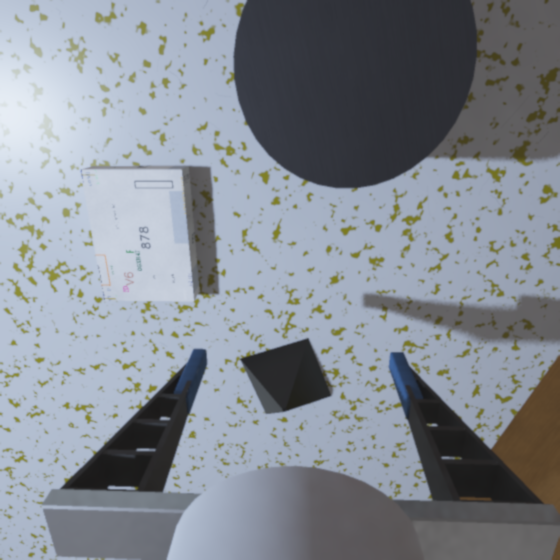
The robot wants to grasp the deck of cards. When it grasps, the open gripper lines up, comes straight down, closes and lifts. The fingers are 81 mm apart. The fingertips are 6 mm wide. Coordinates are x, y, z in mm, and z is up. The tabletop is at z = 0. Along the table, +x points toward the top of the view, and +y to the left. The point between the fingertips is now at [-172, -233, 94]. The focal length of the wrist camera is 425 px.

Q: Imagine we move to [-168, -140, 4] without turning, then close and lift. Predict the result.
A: It's held firmly, and lifts cleanly.

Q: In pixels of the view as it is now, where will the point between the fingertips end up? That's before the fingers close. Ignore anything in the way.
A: [153, 272]

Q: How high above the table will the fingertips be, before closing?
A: 4 mm
